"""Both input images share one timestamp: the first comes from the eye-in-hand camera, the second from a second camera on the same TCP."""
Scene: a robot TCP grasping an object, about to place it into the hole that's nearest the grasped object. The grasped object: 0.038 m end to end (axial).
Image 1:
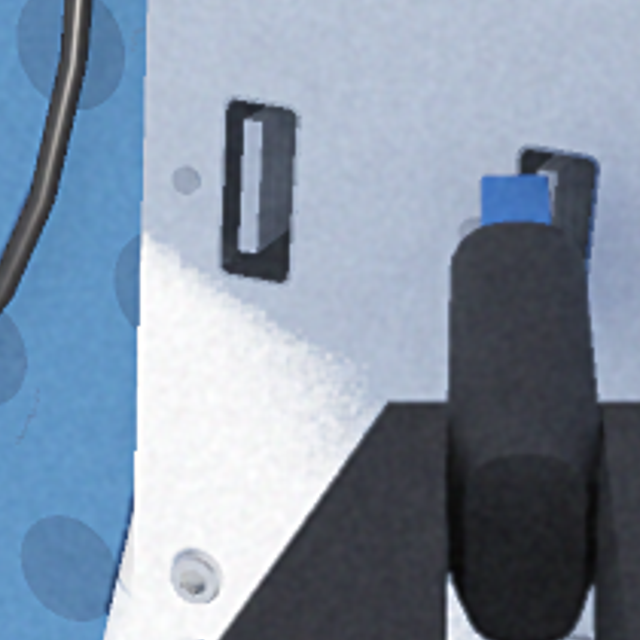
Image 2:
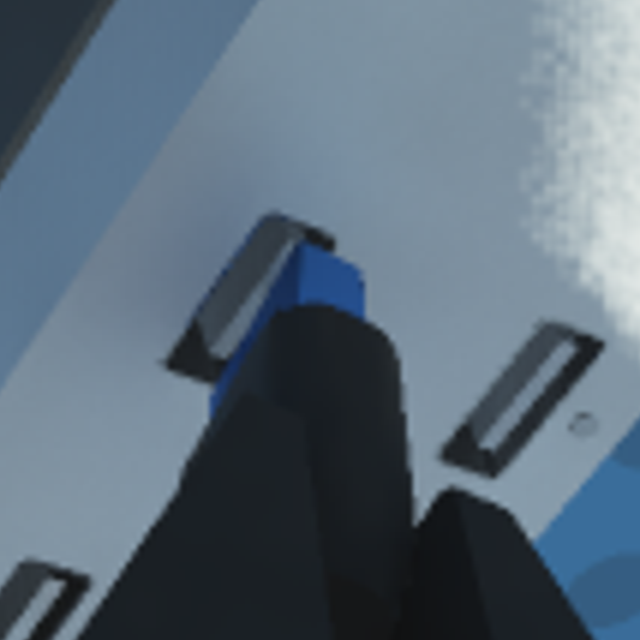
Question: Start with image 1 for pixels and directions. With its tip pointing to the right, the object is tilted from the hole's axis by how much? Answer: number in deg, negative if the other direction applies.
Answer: -17
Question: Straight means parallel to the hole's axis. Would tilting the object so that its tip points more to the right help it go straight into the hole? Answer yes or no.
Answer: yes
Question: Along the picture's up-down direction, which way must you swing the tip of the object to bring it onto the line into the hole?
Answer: Downward
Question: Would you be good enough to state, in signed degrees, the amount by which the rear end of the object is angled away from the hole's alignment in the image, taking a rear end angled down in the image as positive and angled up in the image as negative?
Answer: +8°
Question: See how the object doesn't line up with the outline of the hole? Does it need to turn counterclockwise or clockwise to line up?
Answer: clockwise
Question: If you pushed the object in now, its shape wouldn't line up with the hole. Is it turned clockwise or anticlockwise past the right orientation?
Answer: It's turned anticlockwise past it.
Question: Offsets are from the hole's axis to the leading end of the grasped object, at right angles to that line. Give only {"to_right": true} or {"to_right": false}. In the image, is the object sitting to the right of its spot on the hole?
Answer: {"to_right": false}
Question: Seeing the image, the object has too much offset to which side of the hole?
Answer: The left
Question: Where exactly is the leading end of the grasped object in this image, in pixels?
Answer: (513, 256)
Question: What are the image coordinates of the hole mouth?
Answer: (549, 244)
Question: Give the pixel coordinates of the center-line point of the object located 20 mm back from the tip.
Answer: (518, 394)
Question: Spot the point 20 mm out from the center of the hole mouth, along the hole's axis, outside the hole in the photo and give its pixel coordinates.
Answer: (460, 335)
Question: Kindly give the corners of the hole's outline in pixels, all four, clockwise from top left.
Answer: (521, 147), (596, 160), (577, 339), (504, 325)
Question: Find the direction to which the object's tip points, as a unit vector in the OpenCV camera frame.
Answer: [0.00, -0.52, 0.85]
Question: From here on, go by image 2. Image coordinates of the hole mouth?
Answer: (248, 304)
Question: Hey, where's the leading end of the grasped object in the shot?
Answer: (285, 333)
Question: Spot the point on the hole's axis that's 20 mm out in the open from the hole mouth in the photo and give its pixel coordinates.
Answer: (324, 528)
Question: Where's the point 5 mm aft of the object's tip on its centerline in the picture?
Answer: (286, 370)
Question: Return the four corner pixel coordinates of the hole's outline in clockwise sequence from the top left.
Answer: (267, 213), (339, 240), (230, 390), (160, 367)
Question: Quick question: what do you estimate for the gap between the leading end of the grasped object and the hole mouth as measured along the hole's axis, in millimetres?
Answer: 2.4
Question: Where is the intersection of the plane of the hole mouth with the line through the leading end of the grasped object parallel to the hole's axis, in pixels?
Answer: (276, 308)
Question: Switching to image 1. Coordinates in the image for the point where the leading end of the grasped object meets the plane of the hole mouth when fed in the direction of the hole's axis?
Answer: (523, 246)
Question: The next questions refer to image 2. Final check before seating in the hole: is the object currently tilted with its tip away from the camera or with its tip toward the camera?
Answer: It is tilted with its tip 17° away from the camera.
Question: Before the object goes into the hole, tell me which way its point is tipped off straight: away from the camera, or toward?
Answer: Away
